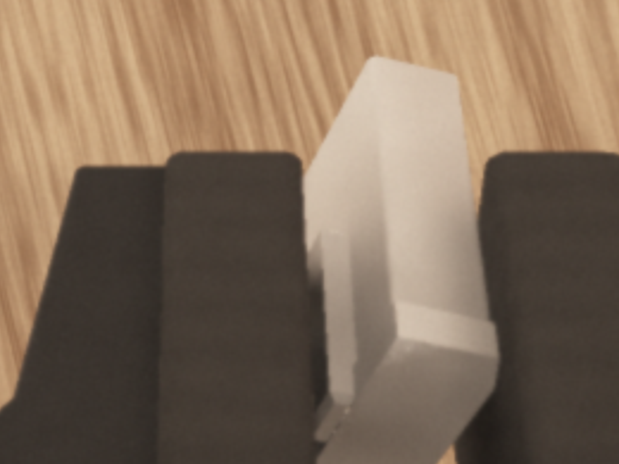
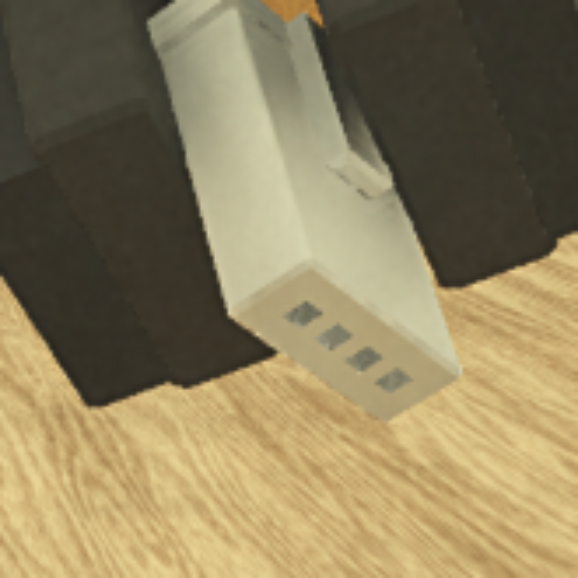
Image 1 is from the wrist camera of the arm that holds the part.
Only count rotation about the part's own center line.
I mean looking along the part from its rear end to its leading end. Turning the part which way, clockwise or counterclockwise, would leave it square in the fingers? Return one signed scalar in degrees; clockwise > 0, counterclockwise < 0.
-19

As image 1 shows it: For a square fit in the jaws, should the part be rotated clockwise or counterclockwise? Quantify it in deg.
Counterclockwise, 19 degrees
